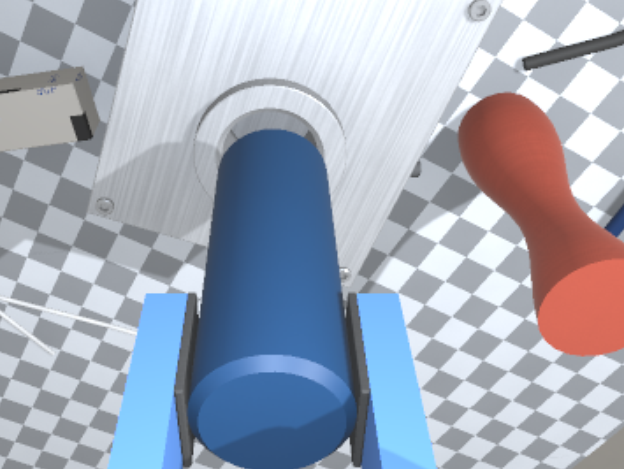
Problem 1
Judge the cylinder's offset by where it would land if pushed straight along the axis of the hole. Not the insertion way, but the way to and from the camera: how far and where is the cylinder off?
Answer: 9.2 mm too close to the camera
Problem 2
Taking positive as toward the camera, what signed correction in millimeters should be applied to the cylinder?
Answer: -9.2 mm
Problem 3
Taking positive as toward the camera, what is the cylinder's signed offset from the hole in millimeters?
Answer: +9.2 mm
